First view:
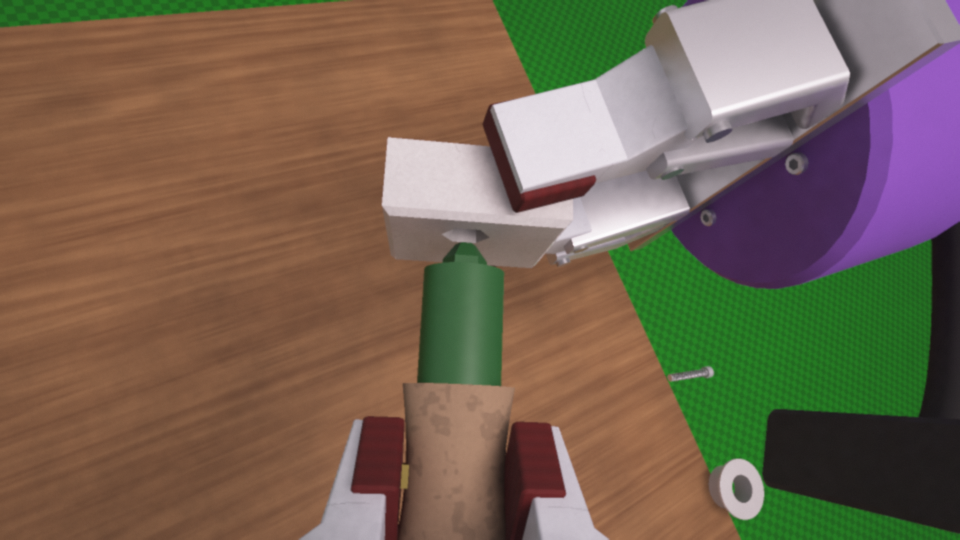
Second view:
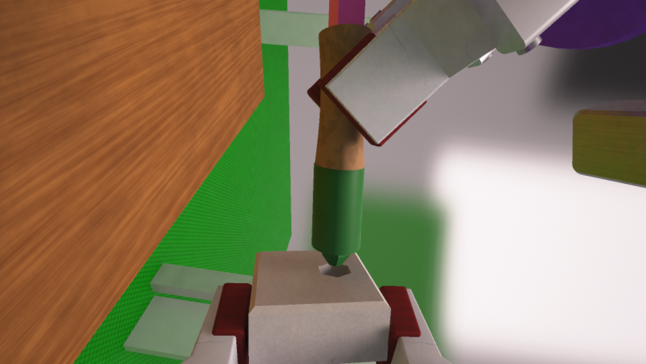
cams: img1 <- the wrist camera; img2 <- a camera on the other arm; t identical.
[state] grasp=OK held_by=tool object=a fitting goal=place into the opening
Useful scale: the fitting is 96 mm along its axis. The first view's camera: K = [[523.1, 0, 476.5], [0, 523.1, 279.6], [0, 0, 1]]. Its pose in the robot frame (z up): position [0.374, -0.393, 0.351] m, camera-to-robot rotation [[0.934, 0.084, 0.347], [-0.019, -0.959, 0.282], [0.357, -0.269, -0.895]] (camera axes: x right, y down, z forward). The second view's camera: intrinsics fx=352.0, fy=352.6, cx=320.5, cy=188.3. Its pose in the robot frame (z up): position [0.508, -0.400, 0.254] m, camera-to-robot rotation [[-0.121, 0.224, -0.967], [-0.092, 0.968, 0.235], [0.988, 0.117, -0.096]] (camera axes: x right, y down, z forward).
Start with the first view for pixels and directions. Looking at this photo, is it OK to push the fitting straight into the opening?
Yes. It's lined up and straight, so push it straight in.
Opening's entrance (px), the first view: [465, 235]
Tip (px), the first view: [465, 244]
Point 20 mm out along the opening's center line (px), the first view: [461, 327]
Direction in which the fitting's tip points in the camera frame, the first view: [0.04, -0.97, 0.24]
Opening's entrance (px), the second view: [334, 269]
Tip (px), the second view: [334, 263]
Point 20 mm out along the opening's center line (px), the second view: [337, 205]
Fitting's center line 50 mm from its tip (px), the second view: [342, 90]
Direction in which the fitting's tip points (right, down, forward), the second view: [-0.03, 0.98, 0.19]
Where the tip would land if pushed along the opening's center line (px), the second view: [334, 269]
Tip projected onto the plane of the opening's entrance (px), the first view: [465, 235]
